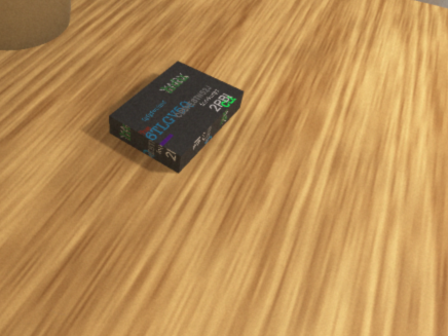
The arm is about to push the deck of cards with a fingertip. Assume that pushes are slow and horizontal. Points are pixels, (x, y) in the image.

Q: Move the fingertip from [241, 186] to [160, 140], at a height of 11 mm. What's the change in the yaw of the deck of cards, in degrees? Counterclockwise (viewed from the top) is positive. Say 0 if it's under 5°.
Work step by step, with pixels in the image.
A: In the image, it goes mostly left.
The center of mass is at [178, 111].
The push's line passes below the center of mass.
Pushing left, below the center of mass, turns it clockwise.
Answer: -25
